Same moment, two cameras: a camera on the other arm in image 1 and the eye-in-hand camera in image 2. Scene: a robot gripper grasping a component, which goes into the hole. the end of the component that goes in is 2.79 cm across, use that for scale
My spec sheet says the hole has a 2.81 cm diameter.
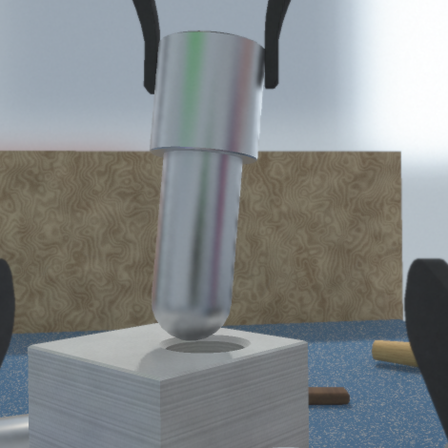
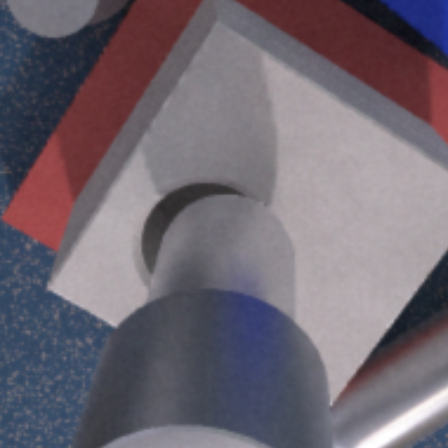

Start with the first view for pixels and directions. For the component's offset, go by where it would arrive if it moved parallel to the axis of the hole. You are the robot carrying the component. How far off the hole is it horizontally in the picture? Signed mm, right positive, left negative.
-6 mm
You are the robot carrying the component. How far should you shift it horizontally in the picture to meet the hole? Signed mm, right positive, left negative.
+6 mm
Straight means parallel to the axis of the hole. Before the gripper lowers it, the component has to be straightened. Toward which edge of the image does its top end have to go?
Left
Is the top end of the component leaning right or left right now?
Right
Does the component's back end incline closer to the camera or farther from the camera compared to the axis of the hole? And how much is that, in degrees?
3° farther
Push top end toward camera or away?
toward
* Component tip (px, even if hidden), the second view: (230, 235)
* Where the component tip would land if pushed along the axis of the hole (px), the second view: (229, 232)
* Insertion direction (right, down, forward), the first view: [0.01, 1.00, 0.00]
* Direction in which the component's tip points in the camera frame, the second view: [0.07, -0.36, 0.93]
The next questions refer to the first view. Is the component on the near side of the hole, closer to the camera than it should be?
Yes
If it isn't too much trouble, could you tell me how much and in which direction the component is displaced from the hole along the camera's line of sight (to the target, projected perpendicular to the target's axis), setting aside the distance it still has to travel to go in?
2 mm toward the camera
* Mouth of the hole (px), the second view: (205, 246)
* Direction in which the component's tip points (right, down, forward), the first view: [-0.08, 1.00, -0.06]
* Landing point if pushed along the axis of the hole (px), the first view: (188, 344)
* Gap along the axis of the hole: 2 mm
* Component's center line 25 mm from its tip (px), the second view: (223, 286)
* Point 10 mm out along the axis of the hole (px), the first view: (204, 314)
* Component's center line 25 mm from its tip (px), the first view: (194, 267)
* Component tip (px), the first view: (188, 339)
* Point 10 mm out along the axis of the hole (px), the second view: (206, 263)
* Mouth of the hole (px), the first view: (205, 343)
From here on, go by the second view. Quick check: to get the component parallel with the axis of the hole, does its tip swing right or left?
Left
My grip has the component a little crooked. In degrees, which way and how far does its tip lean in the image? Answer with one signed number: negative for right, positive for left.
-5°
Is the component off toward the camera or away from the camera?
toward the camera
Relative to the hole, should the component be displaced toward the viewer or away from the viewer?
Away from the viewer
